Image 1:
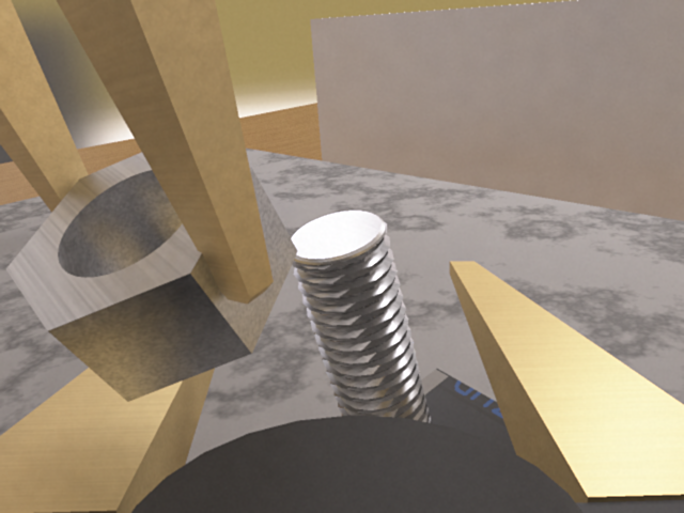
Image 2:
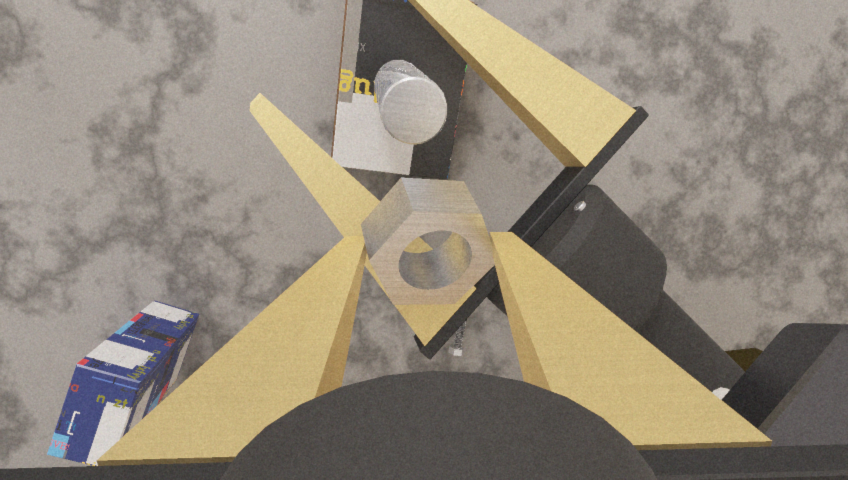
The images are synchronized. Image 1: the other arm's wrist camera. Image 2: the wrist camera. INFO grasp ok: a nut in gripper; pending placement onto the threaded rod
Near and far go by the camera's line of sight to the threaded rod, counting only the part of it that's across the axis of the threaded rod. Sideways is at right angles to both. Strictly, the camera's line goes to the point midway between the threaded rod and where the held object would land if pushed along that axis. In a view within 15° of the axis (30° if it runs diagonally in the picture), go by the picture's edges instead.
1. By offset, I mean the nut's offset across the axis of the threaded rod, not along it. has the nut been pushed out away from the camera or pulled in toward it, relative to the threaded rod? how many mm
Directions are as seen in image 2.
pushed out away from the camera, 37.1 mm

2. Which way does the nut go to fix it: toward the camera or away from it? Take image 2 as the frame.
Toward the camera, 37.1 mm.

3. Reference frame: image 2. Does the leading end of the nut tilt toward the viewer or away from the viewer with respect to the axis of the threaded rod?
Toward

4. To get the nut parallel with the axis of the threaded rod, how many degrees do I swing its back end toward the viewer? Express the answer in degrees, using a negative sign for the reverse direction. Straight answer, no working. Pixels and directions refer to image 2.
17

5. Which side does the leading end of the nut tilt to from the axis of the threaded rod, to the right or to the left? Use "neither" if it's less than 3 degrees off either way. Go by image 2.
neither

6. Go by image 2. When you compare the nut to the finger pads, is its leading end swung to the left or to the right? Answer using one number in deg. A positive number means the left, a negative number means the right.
12
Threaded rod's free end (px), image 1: (335,233)
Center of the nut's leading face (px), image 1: (188,296)
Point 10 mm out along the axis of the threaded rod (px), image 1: (324,194)
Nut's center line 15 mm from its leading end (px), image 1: (144,241)
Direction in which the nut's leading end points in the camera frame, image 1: [0.32, 0.66, 0.68]
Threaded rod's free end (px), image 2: (414,111)
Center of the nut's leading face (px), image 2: (422,225)
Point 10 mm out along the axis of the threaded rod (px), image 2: (417,116)
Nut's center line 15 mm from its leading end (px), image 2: (431,251)
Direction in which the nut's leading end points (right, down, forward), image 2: [-0.23, -0.58, 0.78]
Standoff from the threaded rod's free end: 8.0 mm
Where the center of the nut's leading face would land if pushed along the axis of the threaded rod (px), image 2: (419,218)
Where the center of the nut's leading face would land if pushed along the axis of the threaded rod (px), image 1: (203,330)

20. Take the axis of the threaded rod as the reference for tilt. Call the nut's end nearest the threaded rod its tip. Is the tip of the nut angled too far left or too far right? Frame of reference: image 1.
Too far right
